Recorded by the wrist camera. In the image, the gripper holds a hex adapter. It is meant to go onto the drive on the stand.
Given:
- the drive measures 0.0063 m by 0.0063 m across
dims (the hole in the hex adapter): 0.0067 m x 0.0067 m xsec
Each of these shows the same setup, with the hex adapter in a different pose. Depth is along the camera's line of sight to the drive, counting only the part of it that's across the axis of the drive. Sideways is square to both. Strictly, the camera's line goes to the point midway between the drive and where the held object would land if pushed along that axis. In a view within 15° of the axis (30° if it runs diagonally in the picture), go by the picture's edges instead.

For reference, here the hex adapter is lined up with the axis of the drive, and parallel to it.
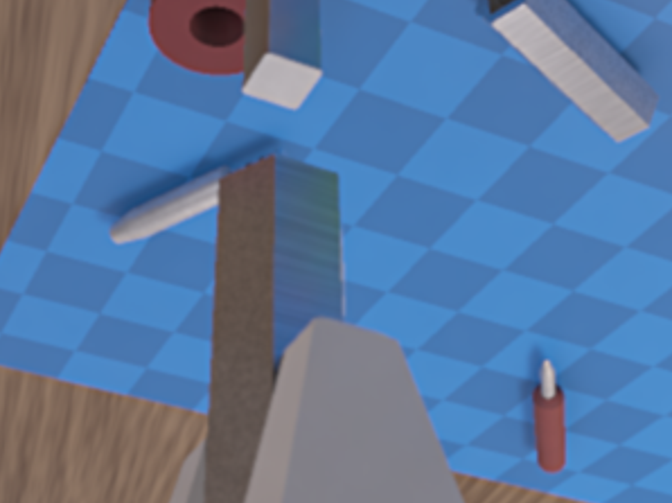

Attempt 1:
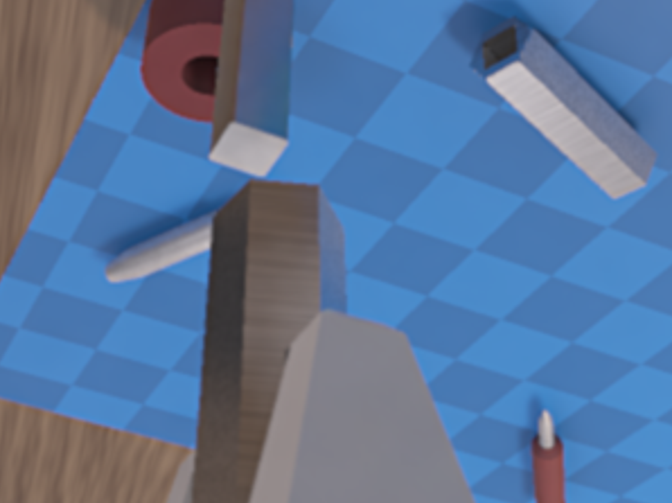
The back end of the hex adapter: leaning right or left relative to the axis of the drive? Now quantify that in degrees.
Right, 1 degree

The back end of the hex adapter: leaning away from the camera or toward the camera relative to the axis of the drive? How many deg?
Toward, 7 degrees

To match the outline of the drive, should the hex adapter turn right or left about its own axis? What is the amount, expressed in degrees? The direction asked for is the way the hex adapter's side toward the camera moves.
Right, 19 degrees

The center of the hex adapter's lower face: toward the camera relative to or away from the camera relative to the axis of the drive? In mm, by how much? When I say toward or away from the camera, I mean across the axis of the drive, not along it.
Away, 0.1 mm
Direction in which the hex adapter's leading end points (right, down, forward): [0.03, -0.70, 0.72]
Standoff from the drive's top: 8.9 mm

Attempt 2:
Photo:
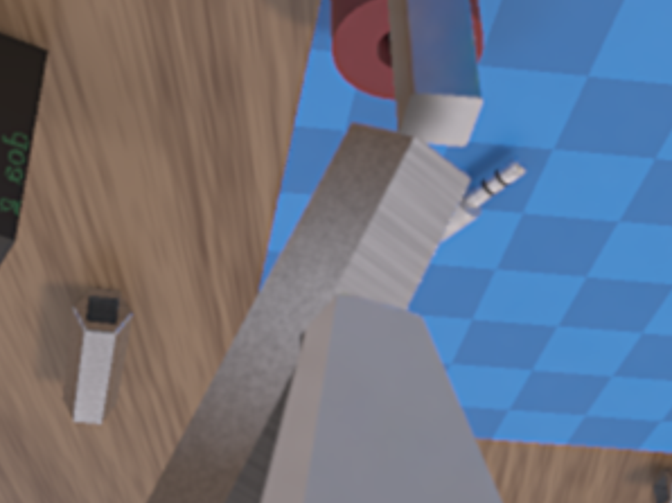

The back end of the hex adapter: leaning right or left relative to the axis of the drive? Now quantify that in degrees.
Left, 30 degrees

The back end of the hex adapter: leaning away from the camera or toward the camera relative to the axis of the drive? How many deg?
Away, 15 degrees

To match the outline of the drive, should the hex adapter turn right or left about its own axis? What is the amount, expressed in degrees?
Left, 28 degrees

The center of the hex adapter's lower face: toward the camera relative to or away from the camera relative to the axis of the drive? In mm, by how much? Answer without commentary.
Away, 0.7 mm
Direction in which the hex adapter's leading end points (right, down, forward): [0.47, -0.84, 0.28]
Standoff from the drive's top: 3.8 mm

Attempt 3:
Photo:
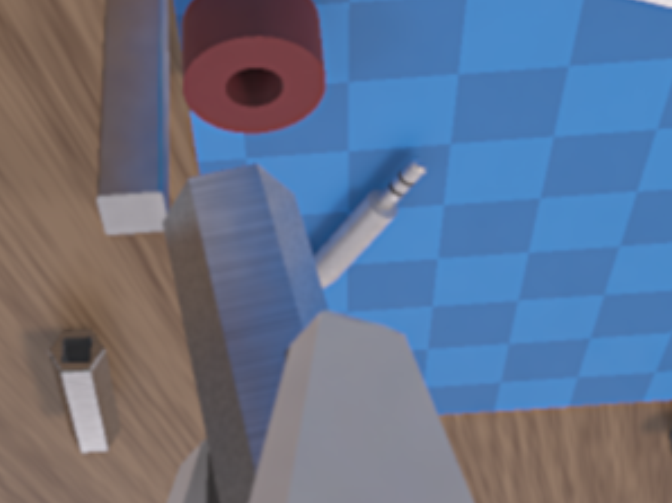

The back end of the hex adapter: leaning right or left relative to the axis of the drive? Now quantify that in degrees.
Right, 9 degrees

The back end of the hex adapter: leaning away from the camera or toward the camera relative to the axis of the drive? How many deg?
Toward, 2 degrees

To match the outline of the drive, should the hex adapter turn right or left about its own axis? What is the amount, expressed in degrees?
Right, 1 degree

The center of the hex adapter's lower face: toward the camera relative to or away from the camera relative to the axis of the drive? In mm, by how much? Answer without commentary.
Toward, 2.8 mm
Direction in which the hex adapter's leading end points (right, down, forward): [-0.20, -0.76, 0.62]
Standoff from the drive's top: 1.2 mm

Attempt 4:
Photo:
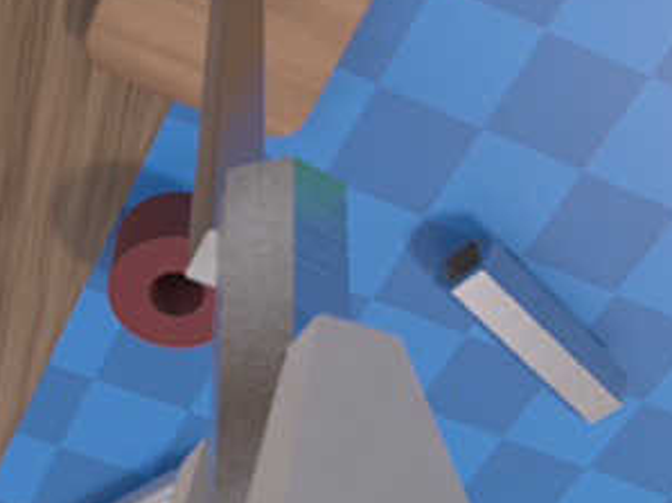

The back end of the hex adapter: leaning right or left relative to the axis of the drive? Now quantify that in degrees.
Left, 1 degree

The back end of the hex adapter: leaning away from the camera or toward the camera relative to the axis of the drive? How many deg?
Away, 19 degrees

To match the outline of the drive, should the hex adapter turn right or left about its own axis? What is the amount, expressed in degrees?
Left, 14 degrees

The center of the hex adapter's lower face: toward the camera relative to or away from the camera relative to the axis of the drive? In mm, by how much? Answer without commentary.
Toward, 9.6 mm
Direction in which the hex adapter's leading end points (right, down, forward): [0.02, -0.79, 0.62]
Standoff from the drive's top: 2.1 mm

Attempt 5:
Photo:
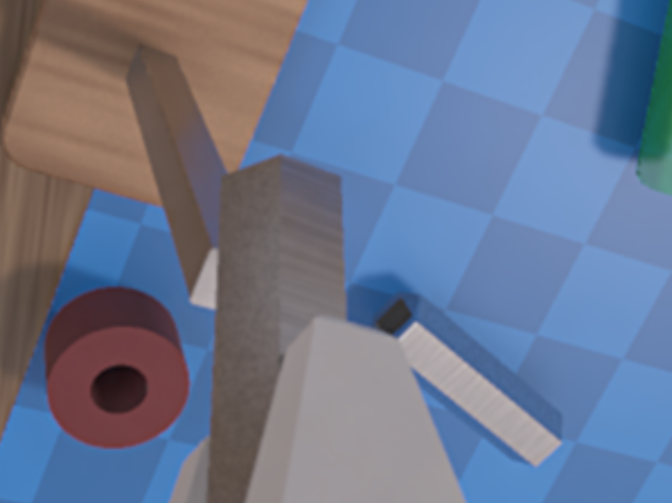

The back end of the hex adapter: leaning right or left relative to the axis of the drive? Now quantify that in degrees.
Left, 20 degrees

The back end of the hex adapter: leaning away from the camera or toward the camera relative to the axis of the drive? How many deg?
Away, 23 degrees

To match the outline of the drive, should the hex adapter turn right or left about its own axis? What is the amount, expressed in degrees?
Left, 5 degrees

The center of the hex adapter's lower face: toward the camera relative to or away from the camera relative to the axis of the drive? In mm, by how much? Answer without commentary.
Toward, 8.2 mm
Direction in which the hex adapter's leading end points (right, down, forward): [0.02, -0.79, 0.62]
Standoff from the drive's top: 2.9 mm

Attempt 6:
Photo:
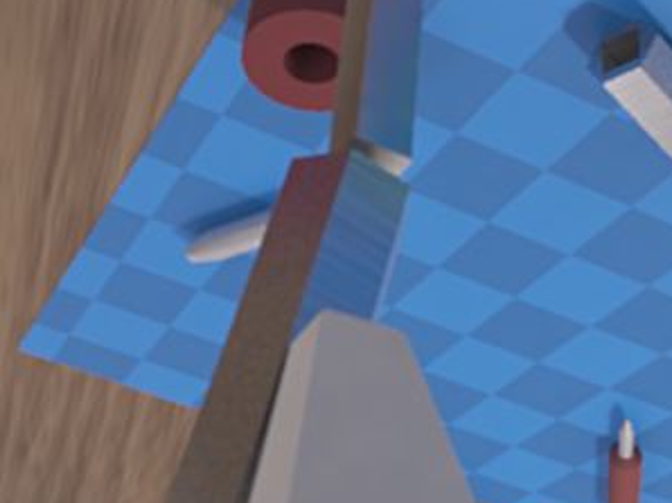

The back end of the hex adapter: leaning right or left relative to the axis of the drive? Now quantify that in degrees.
Left, 9 degrees

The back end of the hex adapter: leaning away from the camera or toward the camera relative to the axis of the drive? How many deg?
Away, 1 degree

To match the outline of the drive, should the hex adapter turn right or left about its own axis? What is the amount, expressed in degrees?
Left, 5 degrees

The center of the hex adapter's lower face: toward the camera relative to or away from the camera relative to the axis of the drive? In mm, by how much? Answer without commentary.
Toward, 0.6 mm
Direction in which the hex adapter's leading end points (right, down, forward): [0.30, -0.78, 0.56]
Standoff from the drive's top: 3.5 mm

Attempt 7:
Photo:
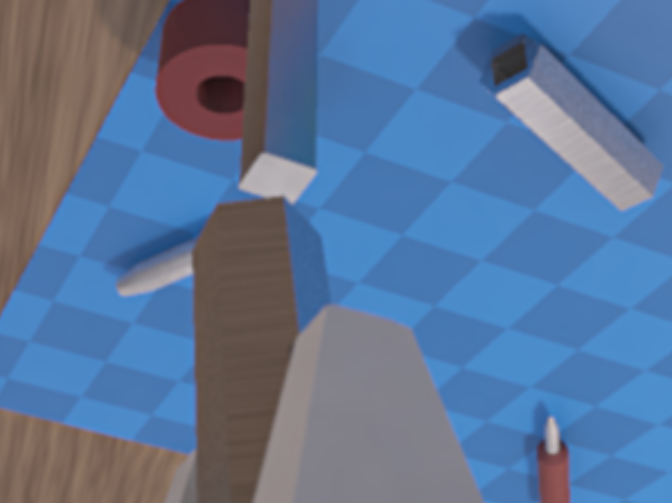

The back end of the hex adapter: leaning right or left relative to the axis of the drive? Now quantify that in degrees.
Right, 5 degrees

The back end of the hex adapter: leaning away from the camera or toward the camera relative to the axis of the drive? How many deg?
Toward, 12 degrees

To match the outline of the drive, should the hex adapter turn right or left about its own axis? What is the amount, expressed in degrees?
Right, 31 degrees

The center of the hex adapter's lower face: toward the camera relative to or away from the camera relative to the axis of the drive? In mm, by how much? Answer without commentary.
Toward, 0.8 mm
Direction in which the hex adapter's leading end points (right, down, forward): [-0.05, -0.63, 0.78]
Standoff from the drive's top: 8.7 mm
